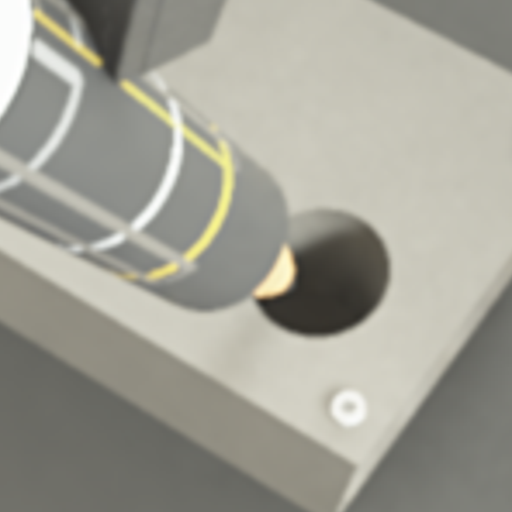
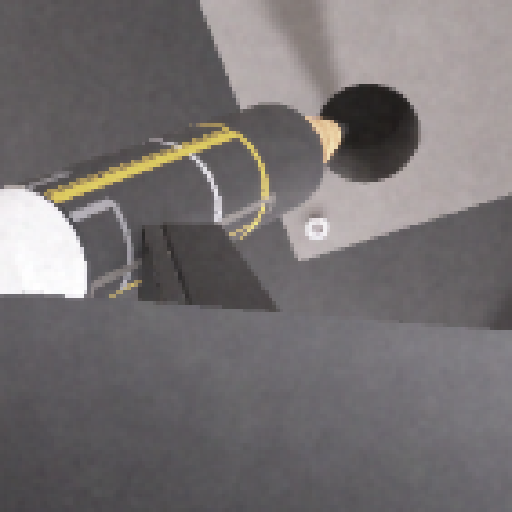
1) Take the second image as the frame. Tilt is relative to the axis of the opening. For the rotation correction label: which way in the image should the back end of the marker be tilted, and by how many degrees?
Right, 24°
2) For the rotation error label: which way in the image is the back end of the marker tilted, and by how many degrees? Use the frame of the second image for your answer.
Left, 24°
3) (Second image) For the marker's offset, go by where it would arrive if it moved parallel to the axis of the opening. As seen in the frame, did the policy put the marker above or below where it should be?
Above
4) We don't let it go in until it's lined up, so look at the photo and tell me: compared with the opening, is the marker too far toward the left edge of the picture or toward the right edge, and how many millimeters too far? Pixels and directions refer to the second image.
Toward the left edge, 4 mm
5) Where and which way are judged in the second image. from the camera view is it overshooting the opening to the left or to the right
to the left
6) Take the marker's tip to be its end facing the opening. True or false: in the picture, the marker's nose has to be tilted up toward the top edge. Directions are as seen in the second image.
True
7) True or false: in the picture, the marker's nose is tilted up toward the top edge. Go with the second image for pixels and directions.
False
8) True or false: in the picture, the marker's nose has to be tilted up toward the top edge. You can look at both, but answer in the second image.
True
